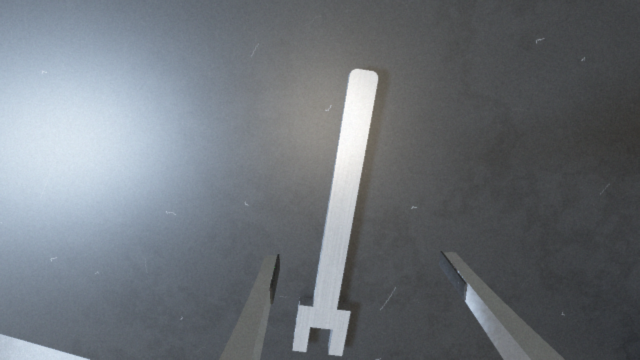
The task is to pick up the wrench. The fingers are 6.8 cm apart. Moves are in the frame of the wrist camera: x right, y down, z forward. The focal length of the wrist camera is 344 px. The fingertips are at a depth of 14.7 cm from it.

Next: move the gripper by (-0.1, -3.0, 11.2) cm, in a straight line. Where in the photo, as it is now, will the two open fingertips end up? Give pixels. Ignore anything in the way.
(295, 185) and (386, 183)

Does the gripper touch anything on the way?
No.

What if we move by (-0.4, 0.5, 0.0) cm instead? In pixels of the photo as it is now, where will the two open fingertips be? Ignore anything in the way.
(270, 272) and (429, 269)

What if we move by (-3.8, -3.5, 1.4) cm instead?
(201, 178) and (347, 176)

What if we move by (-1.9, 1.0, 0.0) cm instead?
(234, 284) and (394, 281)

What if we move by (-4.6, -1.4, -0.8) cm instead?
(163, 232) and (332, 228)
